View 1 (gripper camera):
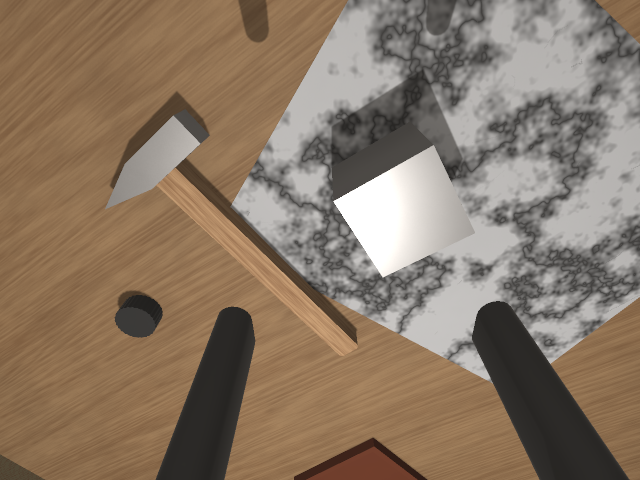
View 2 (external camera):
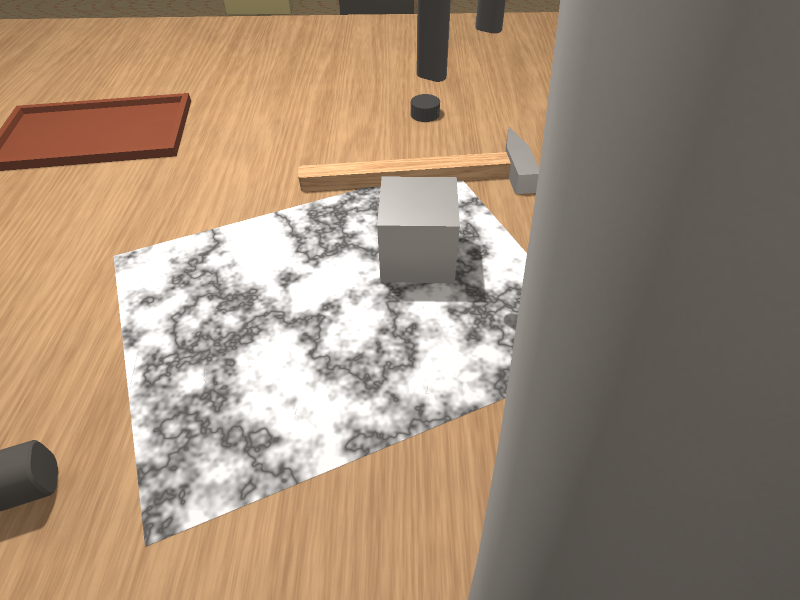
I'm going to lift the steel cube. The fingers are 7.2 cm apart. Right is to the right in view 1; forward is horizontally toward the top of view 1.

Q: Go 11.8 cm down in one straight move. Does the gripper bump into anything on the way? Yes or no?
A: Yes
